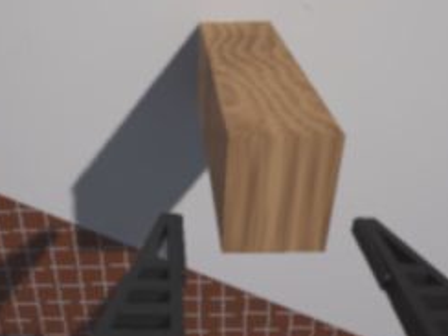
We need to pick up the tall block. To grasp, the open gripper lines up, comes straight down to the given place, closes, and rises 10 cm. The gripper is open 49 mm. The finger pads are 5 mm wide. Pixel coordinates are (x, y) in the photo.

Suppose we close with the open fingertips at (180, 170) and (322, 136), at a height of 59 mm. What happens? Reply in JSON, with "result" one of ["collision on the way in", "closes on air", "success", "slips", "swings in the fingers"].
{"result": "success"}
